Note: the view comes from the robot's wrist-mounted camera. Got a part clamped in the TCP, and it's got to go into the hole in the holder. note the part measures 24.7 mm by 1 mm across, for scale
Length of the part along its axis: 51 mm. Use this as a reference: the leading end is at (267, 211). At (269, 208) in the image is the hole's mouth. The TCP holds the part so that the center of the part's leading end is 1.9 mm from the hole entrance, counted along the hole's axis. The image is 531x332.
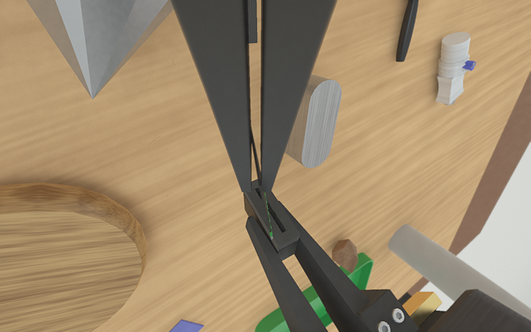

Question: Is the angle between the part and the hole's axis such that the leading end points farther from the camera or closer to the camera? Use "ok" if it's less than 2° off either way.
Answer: farther

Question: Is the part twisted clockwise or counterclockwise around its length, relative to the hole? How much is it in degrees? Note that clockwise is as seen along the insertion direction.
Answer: 20° clockwise

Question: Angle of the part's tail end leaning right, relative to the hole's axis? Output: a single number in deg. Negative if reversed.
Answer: -6

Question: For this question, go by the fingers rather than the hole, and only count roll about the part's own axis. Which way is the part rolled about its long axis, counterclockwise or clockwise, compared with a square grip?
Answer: counterclockwise

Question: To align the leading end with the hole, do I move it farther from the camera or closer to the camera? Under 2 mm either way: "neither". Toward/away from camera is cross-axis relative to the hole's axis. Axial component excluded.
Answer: farther

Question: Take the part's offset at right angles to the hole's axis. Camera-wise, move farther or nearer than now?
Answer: Farther
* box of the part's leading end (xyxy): [262, 187, 273, 239]
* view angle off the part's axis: 21°
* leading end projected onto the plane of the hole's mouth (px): (267, 213)
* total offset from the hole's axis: 3 mm
